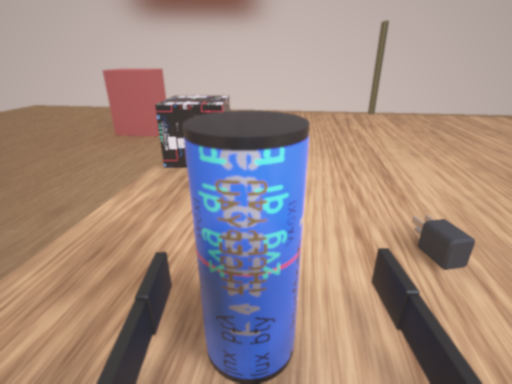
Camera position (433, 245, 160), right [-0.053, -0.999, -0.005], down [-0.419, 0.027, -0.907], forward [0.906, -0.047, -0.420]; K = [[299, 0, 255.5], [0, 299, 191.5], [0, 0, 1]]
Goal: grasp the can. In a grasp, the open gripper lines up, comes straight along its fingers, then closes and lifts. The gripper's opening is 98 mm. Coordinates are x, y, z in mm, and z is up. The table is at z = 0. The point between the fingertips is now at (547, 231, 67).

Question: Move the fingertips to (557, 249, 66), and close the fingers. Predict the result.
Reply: It's held firmly, and lifts cleanly.

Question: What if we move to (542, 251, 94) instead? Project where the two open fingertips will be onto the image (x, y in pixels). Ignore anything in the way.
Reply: (113, 228) and (344, 224)

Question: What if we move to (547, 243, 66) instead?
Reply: (145, 271) and (350, 267)
